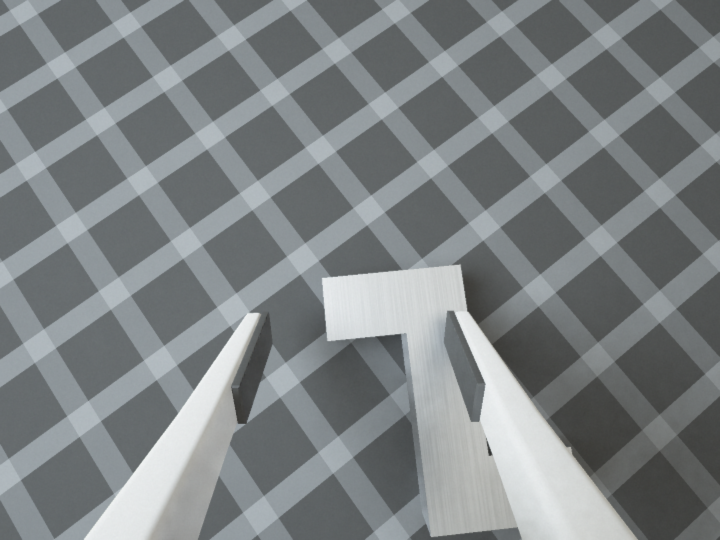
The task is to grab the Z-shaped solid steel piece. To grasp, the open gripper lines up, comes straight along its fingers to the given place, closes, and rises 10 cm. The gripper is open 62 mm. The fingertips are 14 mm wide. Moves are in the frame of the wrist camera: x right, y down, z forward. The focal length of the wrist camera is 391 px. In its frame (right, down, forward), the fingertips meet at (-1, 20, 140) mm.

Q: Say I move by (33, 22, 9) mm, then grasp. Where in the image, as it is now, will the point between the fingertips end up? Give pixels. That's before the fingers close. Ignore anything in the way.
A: (445, 382)

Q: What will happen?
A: It's held firmly, and lifts cleanly.

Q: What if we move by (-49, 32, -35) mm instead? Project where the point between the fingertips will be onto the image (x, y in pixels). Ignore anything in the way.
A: (174, 463)
